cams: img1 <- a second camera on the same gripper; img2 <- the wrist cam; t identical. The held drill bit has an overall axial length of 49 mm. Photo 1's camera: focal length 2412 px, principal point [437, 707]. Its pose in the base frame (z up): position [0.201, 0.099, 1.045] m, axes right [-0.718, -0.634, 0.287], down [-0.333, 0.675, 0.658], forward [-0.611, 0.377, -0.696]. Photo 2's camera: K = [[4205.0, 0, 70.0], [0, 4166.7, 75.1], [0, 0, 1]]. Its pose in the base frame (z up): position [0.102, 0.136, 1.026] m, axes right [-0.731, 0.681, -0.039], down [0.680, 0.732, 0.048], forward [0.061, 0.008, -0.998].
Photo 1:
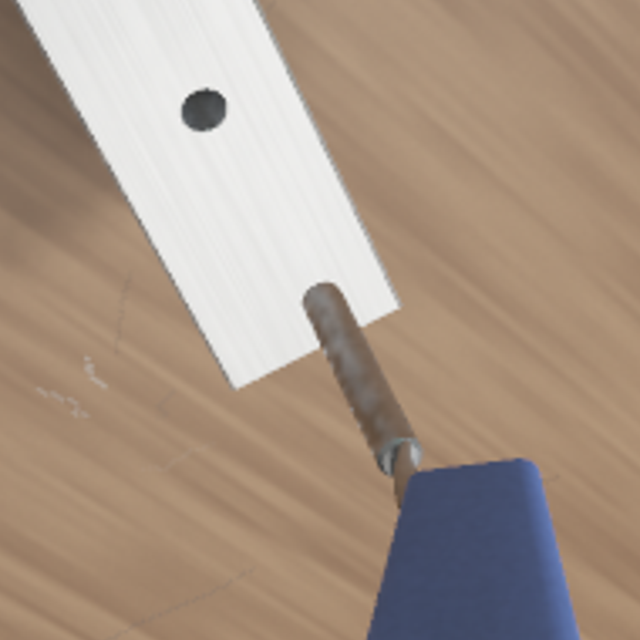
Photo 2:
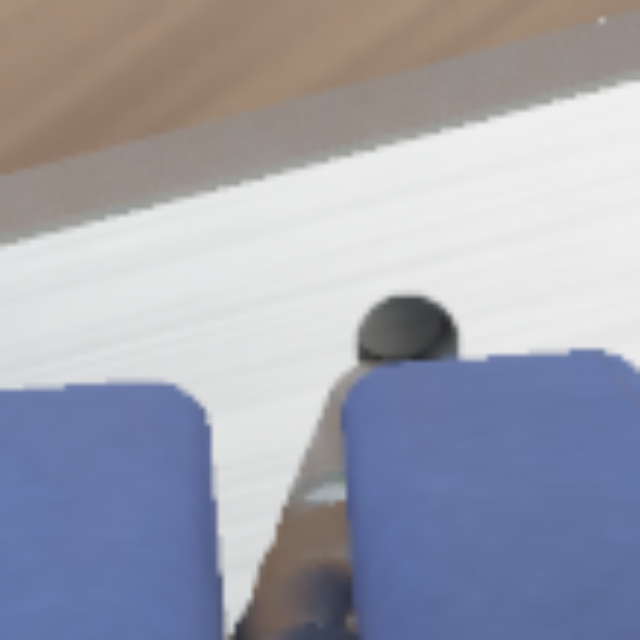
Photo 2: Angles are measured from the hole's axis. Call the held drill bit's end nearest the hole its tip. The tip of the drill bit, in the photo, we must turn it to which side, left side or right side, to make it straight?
left
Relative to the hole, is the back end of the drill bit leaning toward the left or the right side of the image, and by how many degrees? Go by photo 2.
Toward the left side, 4 degrees
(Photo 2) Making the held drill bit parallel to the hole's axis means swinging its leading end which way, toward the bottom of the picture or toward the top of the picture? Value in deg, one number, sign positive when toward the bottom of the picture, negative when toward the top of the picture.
0
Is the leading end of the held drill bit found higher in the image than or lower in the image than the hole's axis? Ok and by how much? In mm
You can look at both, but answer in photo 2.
1.7 mm higher
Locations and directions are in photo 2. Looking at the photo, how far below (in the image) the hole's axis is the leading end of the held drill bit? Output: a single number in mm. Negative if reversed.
-1.7
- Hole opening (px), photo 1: [204, 110]
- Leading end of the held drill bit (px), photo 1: [322, 299]
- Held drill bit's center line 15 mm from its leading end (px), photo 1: [374, 405]
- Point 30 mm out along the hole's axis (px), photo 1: [293, 308]
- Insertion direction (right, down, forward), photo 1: [-0.29, -0.66, 0.70]
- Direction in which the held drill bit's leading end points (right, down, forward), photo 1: [-0.27, -0.61, 0.75]
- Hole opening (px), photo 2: [407, 345]
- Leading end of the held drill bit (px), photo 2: [377, 412]
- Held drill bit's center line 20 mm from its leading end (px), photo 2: [344, 521]
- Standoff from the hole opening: 32.9 mm
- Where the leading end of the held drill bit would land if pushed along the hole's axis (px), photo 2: [348, 300]
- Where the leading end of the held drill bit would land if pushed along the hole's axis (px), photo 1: [219, 81]
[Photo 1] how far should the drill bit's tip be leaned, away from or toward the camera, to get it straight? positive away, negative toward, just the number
-4°
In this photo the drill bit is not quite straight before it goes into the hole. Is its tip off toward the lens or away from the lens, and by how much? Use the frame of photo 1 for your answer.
Away from the lens, 4°
